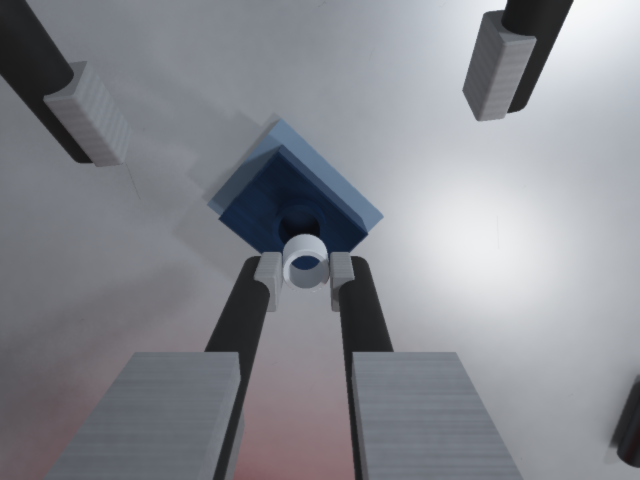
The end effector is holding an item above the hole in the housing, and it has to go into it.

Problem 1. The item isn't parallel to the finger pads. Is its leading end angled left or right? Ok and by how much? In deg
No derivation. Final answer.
4 deg left
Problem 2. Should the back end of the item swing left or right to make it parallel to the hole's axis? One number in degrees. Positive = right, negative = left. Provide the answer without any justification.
-3
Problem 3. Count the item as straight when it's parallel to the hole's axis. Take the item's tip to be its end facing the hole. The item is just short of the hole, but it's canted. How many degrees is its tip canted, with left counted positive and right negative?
+3°
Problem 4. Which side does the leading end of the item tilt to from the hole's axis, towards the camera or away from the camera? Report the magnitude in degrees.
0 deg
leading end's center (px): (305, 255)
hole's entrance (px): (299, 230)
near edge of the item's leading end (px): (306, 234)
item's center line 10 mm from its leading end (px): (305, 264)
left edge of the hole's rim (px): (278, 229)
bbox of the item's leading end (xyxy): [282, 234, 326, 274]
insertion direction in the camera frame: [-0.02, -0.35, 0.94]
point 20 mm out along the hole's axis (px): (298, 245)
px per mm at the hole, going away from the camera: 1.8
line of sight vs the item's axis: 23 deg
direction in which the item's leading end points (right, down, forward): [-0.07, -0.36, 0.93]
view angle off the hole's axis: 19 deg
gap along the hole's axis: 31 mm
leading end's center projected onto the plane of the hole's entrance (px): (305, 231)
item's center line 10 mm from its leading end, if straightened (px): (304, 264)
